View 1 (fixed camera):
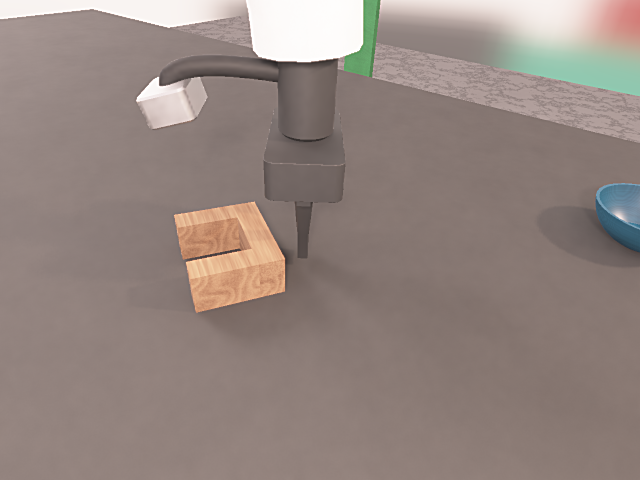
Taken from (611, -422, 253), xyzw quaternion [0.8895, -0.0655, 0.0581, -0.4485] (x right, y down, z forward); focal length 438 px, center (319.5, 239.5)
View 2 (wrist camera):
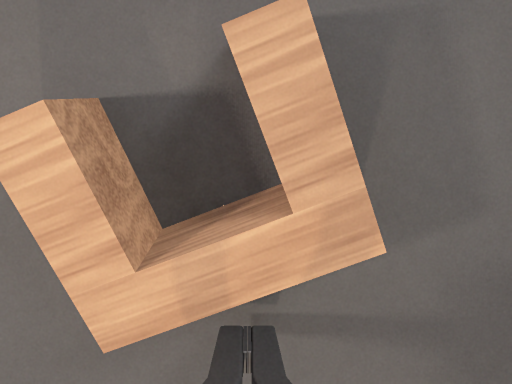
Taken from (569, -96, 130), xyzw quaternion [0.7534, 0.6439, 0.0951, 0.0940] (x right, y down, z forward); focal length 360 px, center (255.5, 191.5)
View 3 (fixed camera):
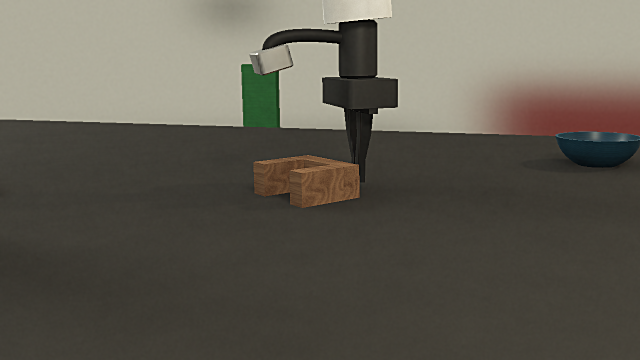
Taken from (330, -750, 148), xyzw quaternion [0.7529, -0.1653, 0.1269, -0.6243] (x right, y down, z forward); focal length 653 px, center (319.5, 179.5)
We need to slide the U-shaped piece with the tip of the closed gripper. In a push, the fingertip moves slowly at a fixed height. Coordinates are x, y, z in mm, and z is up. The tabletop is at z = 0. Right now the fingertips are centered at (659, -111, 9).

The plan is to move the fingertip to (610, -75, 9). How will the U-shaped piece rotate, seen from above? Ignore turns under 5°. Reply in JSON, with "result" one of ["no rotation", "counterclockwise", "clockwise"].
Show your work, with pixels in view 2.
The push goes from (247, 335) to (324, 202).
In view 2, it goes mostly up.
The center of mass is at (207, 198). Projected to the push's height, it's at (209, 191).
The push's line passes right of the center of mass.
Pushing up, right of the center of mass, turns it counterclockwise.
Answer: {"result": "counterclockwise"}
